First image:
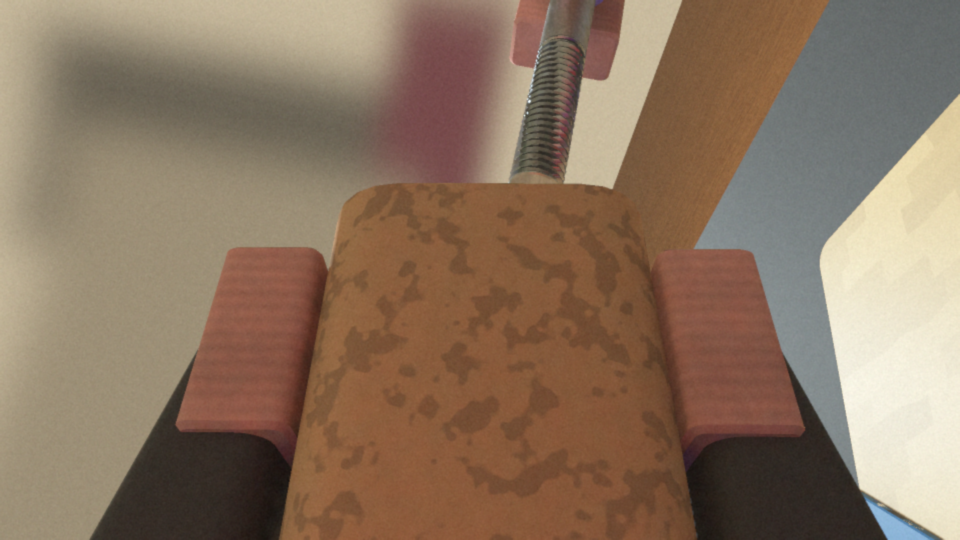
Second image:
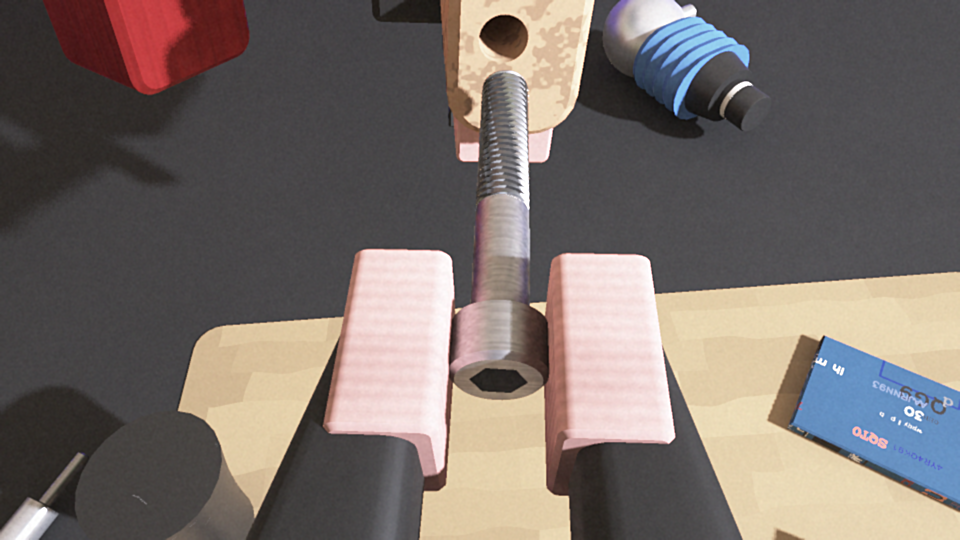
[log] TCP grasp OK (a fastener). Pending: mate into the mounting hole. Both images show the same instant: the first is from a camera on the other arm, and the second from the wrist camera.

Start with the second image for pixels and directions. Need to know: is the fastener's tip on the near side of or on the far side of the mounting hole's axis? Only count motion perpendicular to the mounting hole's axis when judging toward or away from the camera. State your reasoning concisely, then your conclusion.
The second image: tip at (505, 88), mounting hole at (503, 39)
The first image: tip at (534, 190), mounting hole at (491, 221)
Let g be the gap along the axis, d the offset away from the second image's camera, and s the offset to the right in the second image
s ≈ -1.1 mm
In the second image it looks 5.8 mm out along the axis: 0.42 g + 0.91 d + 0.01 s = 5.8
In the first image it looks 3.2 mm out along the axis: 0.76 g - 0.18 d - 0.62 s = 3.2
Solving: g = 4.4 mm, d = 4.4 mm
Final answer: far side
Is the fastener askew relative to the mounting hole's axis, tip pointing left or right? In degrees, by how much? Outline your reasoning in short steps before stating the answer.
Tip at (505, 88)
30 mm back along its center line: (500, 279)
If it were straight, that would be at (536, 240)
The difference has a component of 44.4 px left
At about 10.26 px/mm, that's 44.4 / 10.26 = 4.3 mm
Its rear end leans asin(4.3 / 30) = 8° that way, so its tip points right
Final answer: right, 8 deg
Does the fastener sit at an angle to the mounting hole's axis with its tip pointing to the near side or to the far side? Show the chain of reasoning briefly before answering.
If it were straight, the fastener would be seen about 28° from end-on
It's seen about 38° from end-on
Its rear end leans 38 - 28 = 10° to the far side, so its tip points to the near side
Final answer: near side
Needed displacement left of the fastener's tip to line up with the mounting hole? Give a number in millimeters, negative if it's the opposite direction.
-1.1
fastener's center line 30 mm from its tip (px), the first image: (571, 7)
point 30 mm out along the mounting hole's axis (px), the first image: (492, 43)
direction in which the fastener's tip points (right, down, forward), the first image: [-0.20, 0.85, -0.49]
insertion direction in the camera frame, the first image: [-0.01, 0.81, -0.59]
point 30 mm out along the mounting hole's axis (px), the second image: (534, 174)
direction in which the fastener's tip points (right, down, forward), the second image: [0.04, -0.81, 0.59]
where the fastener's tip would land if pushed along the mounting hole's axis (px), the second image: (501, 72)
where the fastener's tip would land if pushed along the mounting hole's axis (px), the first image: (536, 222)
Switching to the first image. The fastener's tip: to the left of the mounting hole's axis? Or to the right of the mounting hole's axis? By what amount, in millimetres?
right, 4.5 mm
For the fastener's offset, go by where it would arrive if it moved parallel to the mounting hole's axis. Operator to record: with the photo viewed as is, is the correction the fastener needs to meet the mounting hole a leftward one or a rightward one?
Leftward
